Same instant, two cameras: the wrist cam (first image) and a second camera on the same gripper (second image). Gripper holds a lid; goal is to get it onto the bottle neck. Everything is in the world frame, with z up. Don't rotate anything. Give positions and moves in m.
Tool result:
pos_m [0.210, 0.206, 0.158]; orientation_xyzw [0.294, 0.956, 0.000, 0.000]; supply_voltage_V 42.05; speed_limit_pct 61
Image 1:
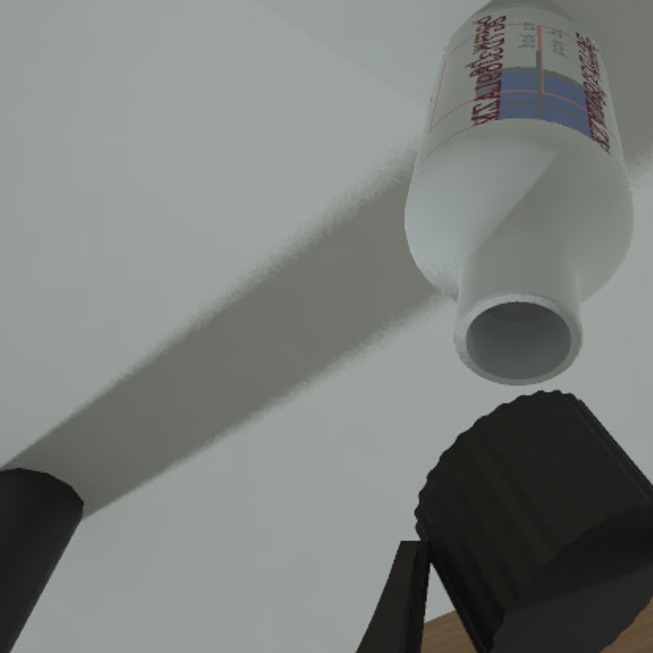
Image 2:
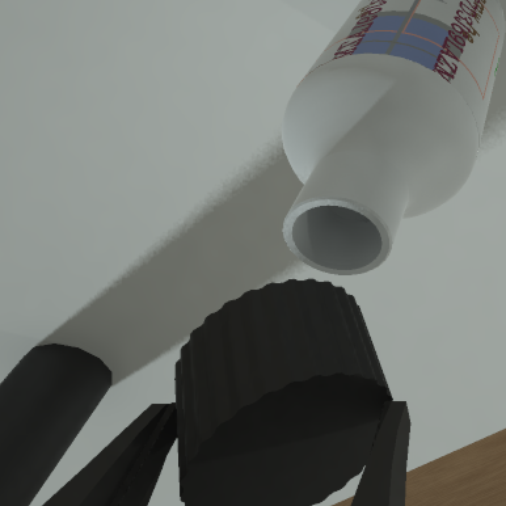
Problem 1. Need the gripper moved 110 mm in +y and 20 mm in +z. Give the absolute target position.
[0.210, 0.316, 0.178]
